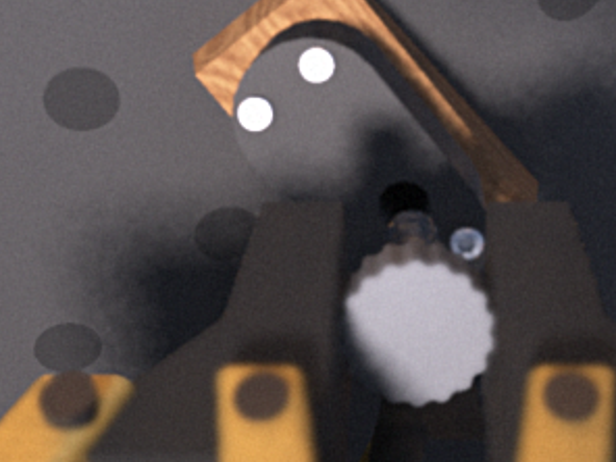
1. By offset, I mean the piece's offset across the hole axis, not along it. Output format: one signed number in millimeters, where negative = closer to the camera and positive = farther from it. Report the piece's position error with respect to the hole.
-4.3

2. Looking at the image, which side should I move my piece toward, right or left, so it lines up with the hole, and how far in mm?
Left, 1.1 mm

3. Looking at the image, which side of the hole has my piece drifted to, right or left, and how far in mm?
Right, 1.1 mm
